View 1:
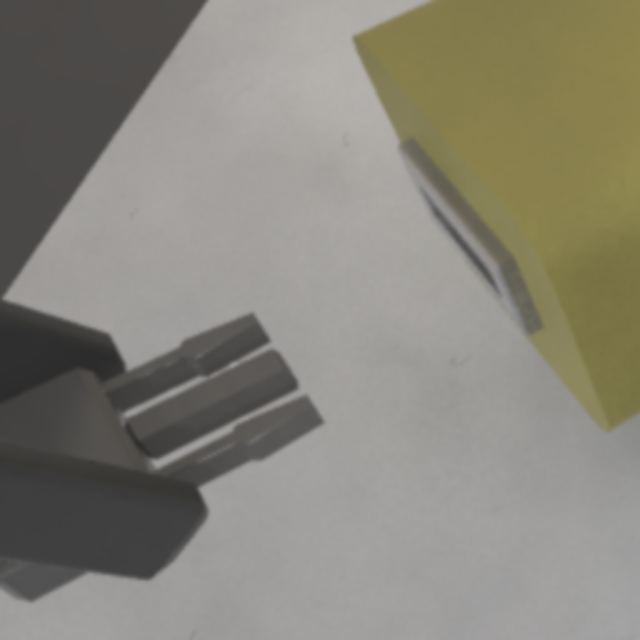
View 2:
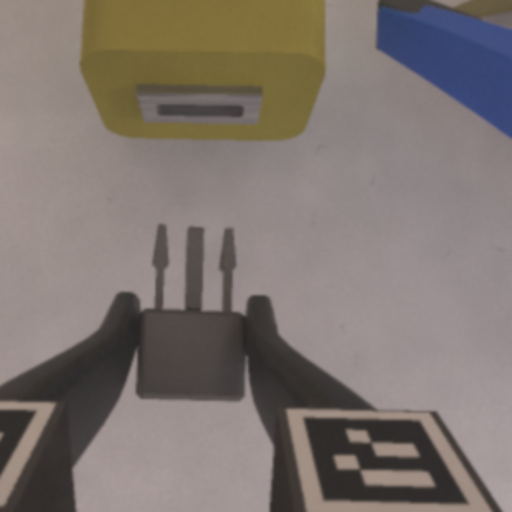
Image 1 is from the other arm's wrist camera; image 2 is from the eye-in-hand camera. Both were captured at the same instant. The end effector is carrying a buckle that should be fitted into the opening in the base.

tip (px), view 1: (289, 367)
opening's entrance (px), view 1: (460, 241)
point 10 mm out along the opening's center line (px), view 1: (381, 283)
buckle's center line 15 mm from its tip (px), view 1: (157, 431)
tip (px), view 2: (195, 229)
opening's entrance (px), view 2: (199, 110)
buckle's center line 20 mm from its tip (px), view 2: (192, 325)
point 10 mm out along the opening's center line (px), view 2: (198, 157)
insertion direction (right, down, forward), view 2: [0.02, -0.99, 0.15]
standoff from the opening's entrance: 23.3 mm
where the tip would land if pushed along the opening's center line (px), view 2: (198, 122)
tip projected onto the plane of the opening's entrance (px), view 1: (472, 269)
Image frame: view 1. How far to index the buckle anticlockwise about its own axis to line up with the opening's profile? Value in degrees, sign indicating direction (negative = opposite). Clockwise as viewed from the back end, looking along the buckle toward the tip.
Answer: 6
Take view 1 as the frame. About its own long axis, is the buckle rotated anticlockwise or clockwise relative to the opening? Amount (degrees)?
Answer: clockwise, 6°
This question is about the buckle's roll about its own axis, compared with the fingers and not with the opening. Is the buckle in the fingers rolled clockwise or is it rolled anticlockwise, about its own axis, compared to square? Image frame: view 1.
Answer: clockwise
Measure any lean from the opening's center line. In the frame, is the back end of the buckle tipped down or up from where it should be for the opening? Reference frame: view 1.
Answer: up
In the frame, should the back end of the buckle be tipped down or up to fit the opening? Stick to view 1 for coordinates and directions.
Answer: down
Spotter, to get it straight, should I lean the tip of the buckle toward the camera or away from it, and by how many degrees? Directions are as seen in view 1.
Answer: Toward the camera, 2°
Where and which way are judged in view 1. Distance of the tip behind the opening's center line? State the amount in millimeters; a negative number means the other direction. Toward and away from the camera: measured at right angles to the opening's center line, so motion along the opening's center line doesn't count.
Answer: 3.7
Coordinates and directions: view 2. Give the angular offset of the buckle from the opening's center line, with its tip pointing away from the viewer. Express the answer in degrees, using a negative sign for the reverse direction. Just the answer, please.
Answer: 3
